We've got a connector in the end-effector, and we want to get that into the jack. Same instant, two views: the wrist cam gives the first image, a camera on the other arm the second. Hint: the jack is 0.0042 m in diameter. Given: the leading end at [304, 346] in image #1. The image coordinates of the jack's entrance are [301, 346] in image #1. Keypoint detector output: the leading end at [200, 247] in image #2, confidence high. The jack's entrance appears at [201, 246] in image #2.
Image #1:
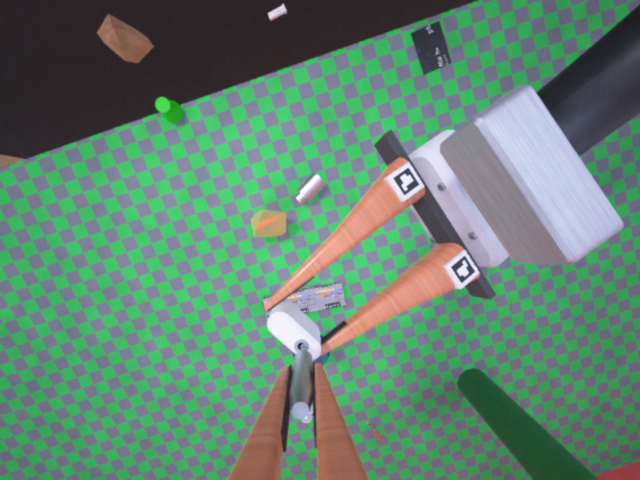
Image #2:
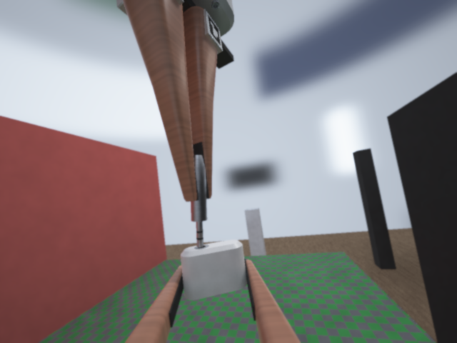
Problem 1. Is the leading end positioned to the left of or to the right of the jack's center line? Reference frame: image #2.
left
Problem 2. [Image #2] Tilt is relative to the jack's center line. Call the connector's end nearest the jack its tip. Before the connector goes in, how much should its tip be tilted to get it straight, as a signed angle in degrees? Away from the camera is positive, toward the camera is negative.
-4°
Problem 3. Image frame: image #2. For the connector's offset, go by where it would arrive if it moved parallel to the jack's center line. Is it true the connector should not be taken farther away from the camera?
No
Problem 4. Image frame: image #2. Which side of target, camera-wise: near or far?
Near.
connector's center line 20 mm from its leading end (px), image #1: [303, 366]
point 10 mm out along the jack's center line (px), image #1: [300, 357]
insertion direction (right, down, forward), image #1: [-0.03, -0.13, 0.99]
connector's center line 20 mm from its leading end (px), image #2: [198, 208]
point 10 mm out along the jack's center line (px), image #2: [199, 227]
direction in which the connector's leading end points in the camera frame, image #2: [0.04, 1.00, -0.03]
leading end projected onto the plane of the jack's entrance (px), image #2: [200, 247]
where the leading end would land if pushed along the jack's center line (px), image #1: [304, 346]
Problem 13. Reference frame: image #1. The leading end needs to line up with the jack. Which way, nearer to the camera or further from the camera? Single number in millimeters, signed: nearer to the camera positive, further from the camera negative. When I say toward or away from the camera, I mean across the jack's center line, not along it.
0
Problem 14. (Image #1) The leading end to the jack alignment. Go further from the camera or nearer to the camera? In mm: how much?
0 mm
